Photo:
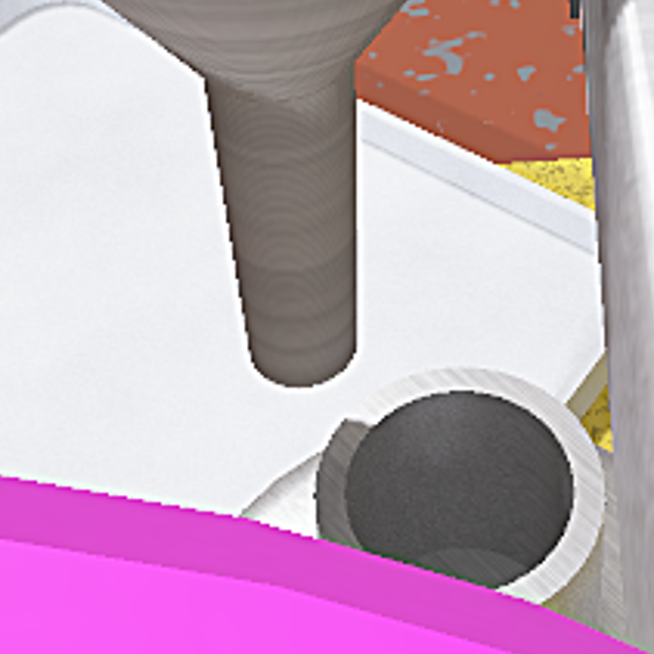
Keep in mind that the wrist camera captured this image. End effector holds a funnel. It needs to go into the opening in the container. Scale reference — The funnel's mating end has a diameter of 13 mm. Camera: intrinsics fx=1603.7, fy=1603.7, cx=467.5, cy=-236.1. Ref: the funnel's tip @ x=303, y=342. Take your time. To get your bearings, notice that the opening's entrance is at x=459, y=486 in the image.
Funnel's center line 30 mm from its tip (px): x=282, y=101
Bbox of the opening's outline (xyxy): [344, 391, 573, 594]
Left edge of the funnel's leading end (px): x=248, y=347
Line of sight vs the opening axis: 36 degrees
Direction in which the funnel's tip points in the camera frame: [0.01, 0.87, 0.49]
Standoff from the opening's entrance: 9.8 mm
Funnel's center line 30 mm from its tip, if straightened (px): x=282, y=101
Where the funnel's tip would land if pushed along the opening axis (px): x=309, y=411
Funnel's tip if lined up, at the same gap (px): x=458, y=416

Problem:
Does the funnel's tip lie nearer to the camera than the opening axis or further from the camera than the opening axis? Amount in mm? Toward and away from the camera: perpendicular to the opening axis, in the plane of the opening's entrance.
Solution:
Further, 9.7 mm

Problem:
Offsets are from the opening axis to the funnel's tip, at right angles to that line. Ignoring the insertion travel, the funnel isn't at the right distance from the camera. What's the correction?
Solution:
Bring it closer to the camera.

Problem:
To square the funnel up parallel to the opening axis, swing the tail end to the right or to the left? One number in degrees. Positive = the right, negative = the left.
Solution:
0
